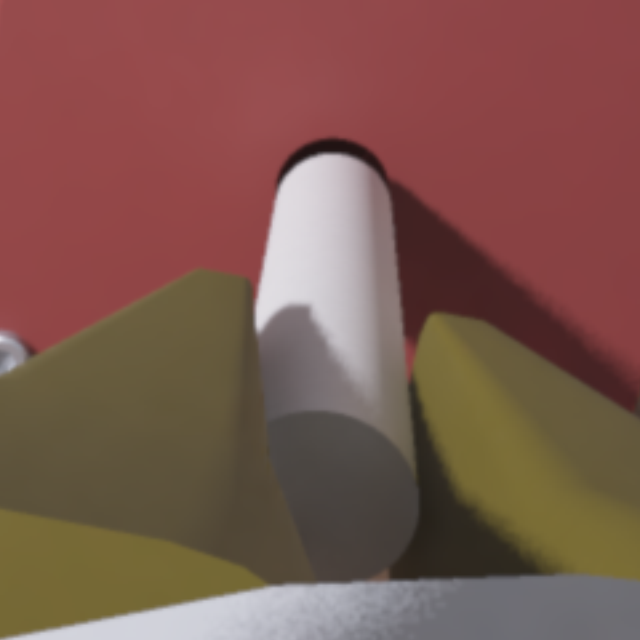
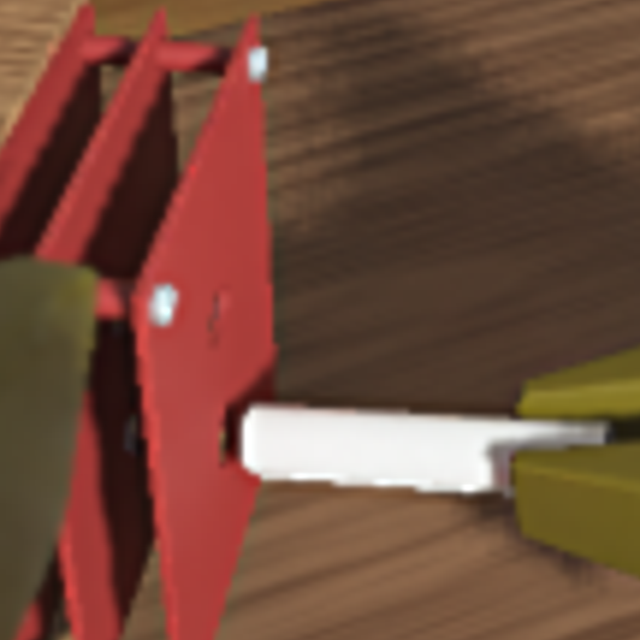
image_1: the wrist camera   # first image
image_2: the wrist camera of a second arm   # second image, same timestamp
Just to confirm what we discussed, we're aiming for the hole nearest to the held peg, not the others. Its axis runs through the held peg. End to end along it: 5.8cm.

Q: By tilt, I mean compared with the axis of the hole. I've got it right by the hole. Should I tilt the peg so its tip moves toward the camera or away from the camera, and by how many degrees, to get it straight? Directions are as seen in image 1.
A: Tip toward the camera, 9.8°
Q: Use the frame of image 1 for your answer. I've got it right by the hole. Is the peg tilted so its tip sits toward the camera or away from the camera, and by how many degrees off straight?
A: Tip away from the camera, 9.8°
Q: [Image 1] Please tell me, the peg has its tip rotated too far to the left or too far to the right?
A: Too far to the right.
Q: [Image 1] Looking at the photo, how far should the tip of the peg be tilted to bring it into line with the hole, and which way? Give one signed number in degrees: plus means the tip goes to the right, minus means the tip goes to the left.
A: -2.1°
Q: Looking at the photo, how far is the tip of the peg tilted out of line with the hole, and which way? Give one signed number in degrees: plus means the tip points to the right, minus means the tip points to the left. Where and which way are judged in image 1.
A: 2.1°
